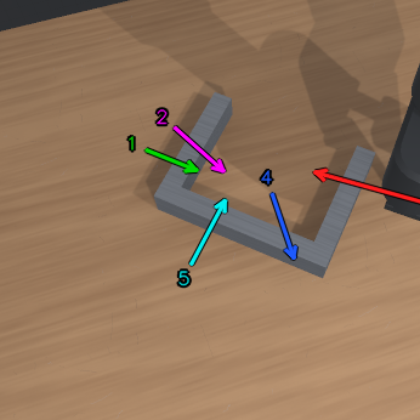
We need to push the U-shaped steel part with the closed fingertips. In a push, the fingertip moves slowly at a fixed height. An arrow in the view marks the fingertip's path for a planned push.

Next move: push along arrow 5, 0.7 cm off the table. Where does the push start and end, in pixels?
From [191, 263] to [224, 200]

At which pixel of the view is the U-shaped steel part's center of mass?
[258, 196]

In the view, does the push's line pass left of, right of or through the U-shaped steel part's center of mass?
Left of it

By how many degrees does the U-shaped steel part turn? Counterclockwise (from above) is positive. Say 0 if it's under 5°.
-11
